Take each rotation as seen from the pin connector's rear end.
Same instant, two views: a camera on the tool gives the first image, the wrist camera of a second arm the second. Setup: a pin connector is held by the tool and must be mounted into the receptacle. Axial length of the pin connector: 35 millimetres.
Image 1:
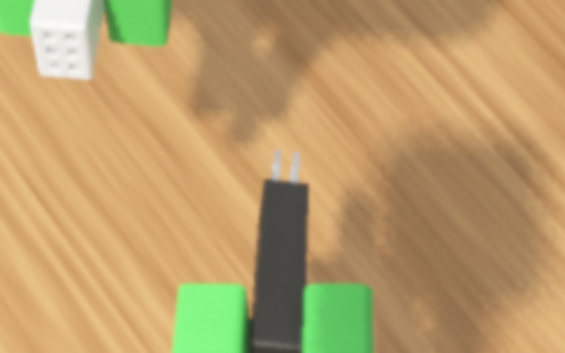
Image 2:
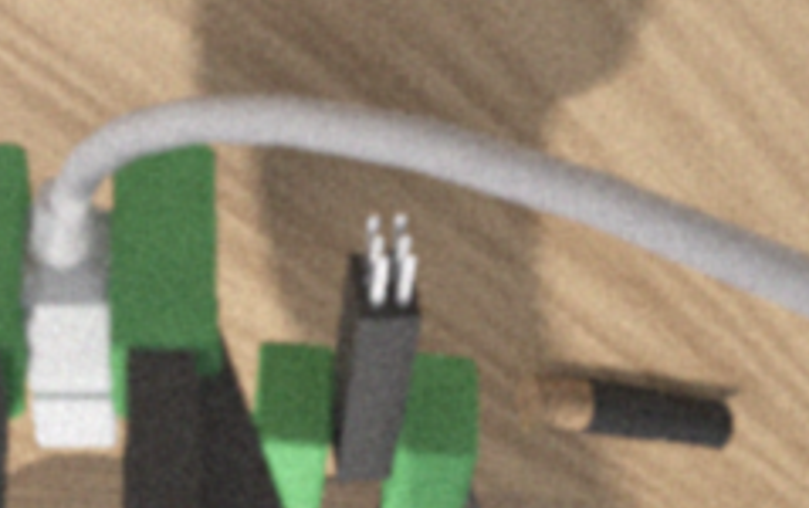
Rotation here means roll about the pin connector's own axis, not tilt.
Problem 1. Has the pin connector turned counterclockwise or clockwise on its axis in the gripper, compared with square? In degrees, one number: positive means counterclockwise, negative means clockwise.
-9
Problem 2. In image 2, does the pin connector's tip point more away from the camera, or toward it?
Toward
